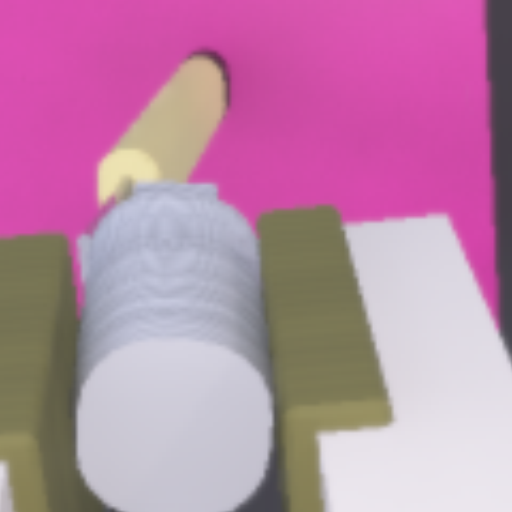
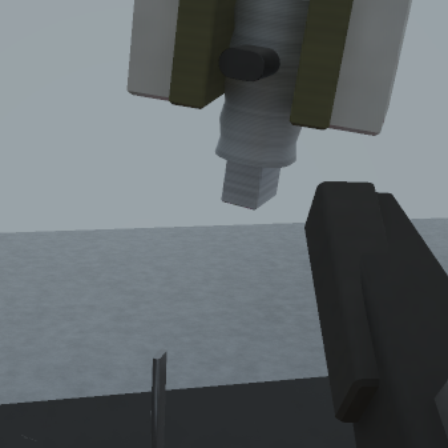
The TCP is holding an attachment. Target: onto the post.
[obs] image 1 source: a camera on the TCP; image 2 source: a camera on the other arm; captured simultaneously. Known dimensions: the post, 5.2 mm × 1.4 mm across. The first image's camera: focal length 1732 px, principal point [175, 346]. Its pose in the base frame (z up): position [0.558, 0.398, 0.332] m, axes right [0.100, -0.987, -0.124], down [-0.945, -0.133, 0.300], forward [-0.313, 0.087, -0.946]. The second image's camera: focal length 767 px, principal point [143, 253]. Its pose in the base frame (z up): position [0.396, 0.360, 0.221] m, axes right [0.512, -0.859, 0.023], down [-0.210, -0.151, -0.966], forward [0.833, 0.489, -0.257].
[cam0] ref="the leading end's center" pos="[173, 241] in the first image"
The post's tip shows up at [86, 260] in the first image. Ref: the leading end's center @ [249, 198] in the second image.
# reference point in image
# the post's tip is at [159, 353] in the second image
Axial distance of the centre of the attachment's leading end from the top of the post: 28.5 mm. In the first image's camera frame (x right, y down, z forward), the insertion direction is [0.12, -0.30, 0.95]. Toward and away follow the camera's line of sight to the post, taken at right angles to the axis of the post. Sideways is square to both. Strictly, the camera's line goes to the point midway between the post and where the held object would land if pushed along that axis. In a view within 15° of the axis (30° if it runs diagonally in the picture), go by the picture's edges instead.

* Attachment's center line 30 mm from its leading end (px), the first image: [173, 400]
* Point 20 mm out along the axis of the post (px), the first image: [47, 317]
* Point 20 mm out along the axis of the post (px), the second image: [163, 247]
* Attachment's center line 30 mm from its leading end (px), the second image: [275, 24]
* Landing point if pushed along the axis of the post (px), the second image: [240, 348]
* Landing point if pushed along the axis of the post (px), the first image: [209, 170]

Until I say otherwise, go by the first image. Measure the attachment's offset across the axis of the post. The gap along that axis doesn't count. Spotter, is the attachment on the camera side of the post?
Yes

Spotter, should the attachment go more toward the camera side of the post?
No

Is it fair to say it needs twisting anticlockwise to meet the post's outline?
Yes

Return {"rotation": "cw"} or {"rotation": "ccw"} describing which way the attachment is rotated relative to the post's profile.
{"rotation": "cw"}

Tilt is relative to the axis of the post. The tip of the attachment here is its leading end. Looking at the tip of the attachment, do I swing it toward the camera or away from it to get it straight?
Away

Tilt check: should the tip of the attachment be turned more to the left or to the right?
right

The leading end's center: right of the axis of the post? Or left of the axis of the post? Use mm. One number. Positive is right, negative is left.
5.8

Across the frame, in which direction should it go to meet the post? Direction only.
left

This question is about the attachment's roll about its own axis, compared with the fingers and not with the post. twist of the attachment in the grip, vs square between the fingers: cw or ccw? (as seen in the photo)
cw

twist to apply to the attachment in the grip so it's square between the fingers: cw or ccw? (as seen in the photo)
ccw
